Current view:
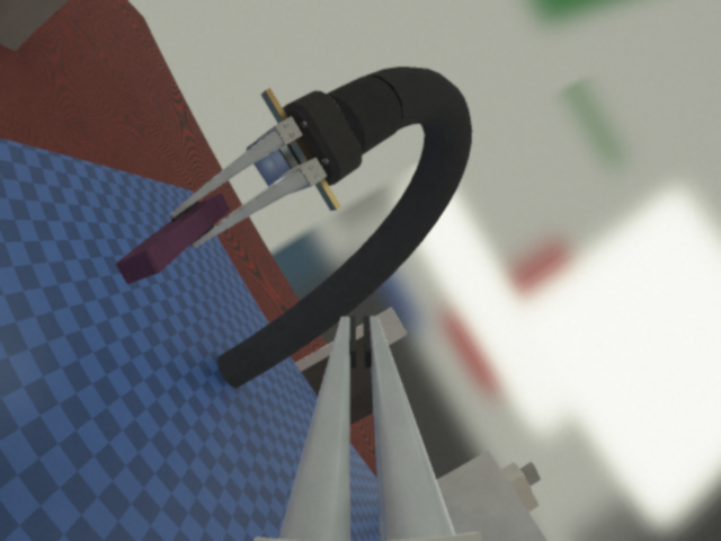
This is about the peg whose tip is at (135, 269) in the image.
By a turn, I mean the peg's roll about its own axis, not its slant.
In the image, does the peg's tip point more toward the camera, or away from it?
Toward
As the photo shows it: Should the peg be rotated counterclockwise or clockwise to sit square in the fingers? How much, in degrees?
9° counterclockwise
